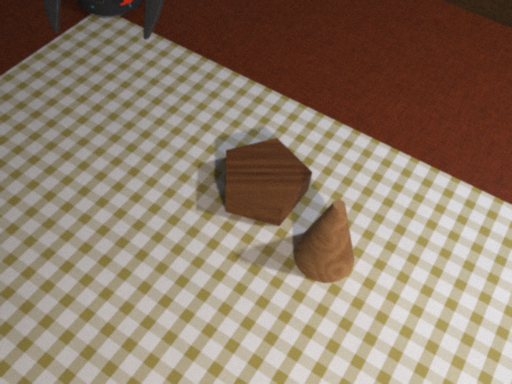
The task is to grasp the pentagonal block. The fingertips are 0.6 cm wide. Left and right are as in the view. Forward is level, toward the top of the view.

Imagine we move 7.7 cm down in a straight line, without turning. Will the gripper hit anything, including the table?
No.
